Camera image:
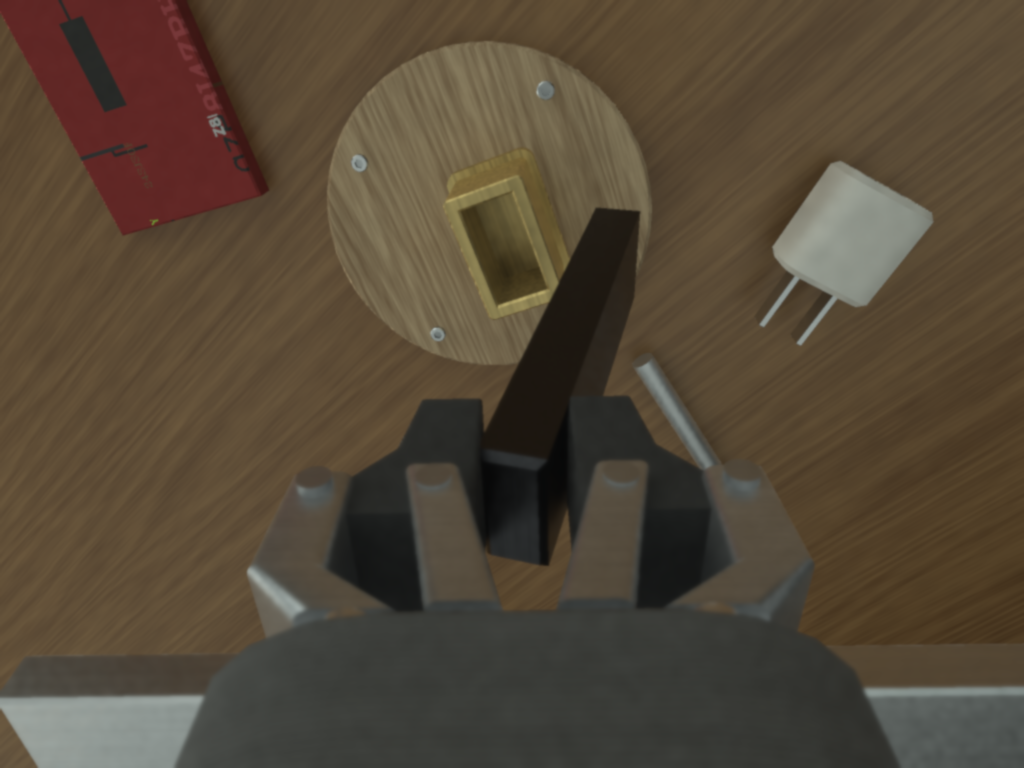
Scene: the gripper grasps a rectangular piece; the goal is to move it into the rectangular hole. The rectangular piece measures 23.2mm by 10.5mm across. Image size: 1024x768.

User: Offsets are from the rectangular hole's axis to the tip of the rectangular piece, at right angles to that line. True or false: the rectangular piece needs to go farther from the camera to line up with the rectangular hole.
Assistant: True
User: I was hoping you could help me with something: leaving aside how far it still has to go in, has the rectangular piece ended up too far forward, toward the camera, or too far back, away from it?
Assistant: forward
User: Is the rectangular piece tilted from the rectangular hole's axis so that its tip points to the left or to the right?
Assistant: right
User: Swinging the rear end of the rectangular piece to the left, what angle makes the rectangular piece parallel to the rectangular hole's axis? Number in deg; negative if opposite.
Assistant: -13
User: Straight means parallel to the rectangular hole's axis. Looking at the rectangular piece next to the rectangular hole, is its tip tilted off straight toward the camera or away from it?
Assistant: Its tip is tilted off toward the camera.
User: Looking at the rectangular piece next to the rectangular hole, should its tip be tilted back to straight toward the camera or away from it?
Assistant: Its tip should be tilted back away from the camera.
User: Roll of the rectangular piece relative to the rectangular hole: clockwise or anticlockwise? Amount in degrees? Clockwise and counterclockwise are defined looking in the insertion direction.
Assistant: clockwise, 20 deg
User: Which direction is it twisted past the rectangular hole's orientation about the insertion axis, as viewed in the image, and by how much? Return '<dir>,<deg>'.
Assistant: clockwise,20
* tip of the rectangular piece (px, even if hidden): (616,251)
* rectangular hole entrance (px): (504,251)
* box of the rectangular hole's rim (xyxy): [460, 193, 547, 306]
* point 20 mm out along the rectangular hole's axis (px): (498,280)
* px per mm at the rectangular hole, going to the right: 4.0
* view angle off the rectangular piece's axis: 28 deg
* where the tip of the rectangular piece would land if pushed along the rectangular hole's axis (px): (615,247)
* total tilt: 16 deg
